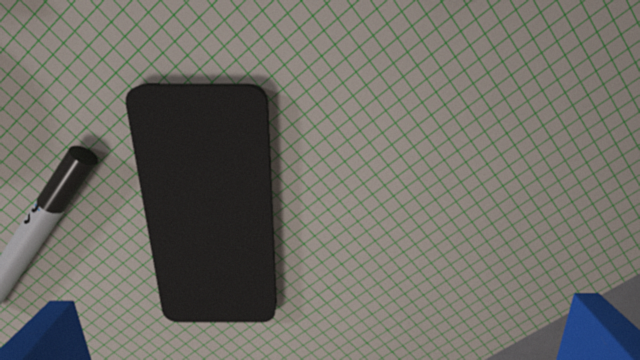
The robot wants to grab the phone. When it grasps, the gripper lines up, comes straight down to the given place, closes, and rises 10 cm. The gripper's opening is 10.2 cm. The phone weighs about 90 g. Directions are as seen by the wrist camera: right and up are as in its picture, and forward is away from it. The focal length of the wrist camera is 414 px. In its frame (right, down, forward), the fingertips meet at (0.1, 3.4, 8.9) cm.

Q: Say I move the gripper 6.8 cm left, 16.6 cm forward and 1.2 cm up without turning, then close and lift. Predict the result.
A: It's held firmly, and lifts cleanly.

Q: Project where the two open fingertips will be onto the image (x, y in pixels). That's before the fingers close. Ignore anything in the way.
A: (127, 216) and (293, 213)

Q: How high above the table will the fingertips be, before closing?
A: 0.4 cm

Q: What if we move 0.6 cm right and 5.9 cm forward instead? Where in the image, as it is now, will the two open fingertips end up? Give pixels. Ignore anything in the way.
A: (196, 276) and (482, 272)
